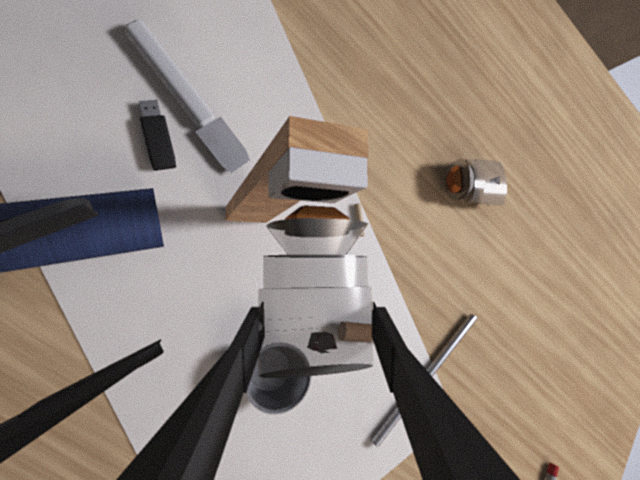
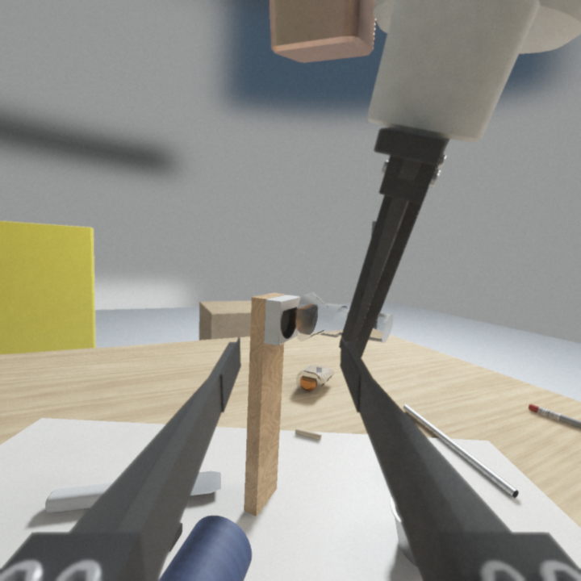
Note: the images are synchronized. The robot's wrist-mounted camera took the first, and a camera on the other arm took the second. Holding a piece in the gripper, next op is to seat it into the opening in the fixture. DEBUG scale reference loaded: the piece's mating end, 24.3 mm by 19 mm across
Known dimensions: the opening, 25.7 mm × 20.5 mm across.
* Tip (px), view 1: (316,208)
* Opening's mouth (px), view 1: (314,193)
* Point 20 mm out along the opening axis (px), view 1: (314,244)
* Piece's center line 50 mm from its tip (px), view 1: (318,343)
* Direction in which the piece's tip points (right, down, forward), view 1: [-0.01, -0.99, 0.10]
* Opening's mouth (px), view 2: (289,319)
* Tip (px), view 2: (298,315)
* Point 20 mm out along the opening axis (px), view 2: (316,324)
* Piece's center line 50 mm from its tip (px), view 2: (372,325)
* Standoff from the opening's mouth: 6.8 mm
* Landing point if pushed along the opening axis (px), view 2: (289,313)
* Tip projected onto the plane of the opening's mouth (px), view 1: (316,190)
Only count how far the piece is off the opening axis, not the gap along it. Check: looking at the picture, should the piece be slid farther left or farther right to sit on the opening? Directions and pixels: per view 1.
Farther left
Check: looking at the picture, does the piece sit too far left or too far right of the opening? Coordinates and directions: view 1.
Too far right
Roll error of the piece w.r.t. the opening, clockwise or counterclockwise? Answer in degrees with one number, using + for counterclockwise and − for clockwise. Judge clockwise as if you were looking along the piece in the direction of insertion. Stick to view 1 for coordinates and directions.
2
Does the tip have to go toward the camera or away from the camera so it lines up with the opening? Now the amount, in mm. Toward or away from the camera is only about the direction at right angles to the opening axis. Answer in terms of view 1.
Away, 4.6 mm
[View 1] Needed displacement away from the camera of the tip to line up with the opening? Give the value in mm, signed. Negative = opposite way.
4.6
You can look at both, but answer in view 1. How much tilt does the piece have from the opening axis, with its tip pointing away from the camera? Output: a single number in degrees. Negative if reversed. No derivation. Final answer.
0
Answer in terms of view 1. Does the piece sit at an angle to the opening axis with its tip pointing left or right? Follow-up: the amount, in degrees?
Left, 1°
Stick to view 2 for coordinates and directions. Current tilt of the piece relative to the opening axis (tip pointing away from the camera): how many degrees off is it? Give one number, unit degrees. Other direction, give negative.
-1
